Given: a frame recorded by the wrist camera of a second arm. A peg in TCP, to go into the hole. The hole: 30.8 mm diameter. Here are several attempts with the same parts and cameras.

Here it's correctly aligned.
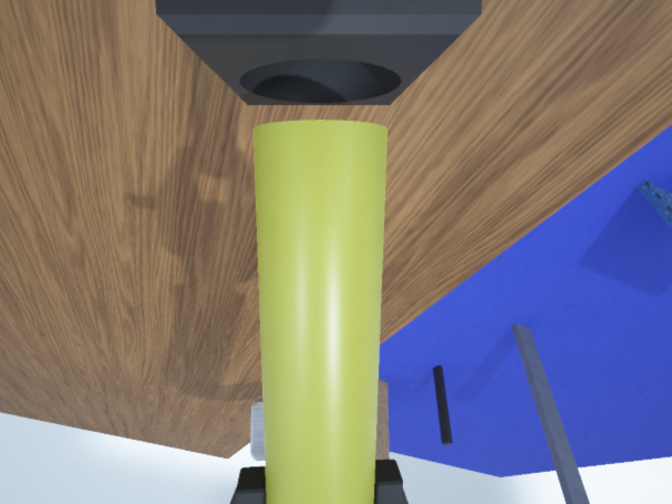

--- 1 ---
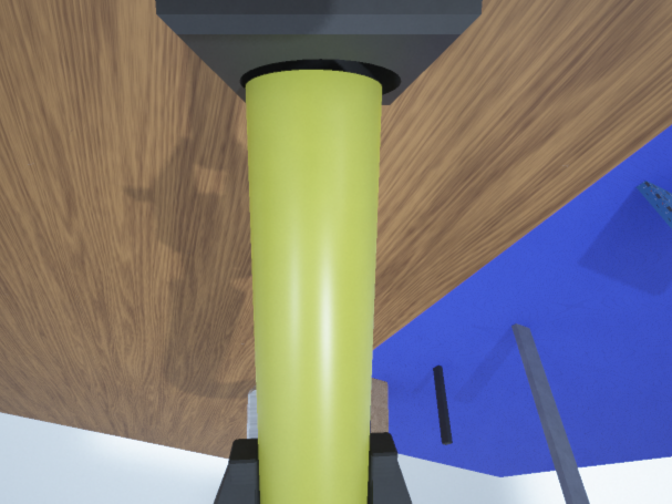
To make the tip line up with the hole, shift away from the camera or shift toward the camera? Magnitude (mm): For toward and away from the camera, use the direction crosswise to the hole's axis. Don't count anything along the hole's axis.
0 mm

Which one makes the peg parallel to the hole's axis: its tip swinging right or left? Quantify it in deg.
left, 0.2°

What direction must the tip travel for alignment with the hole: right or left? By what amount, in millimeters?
right, 1 mm

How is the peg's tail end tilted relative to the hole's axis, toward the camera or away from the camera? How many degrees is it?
0.0°

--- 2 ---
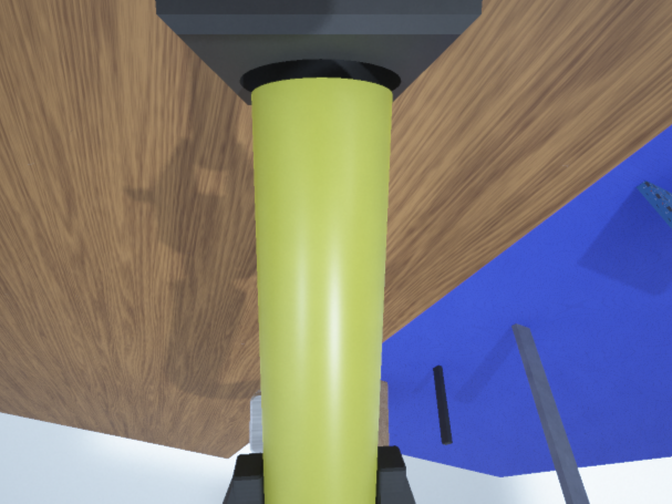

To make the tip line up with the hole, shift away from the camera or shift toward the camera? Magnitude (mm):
away, 2 mm

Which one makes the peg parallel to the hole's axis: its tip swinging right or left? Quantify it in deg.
left, 0.2°

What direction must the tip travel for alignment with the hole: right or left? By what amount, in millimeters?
0 mm

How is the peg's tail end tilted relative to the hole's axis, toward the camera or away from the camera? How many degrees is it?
0.0°

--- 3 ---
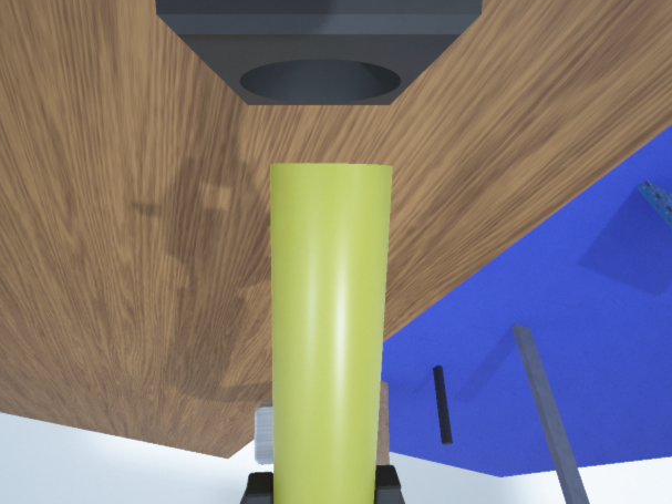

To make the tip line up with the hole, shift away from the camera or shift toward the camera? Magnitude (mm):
toward, 5 mm

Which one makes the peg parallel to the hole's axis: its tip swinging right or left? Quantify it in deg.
left, 0.9°

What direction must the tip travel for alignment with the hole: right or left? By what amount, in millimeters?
left, 2 mm

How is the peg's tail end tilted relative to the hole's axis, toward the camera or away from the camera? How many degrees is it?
toward, 0.1°
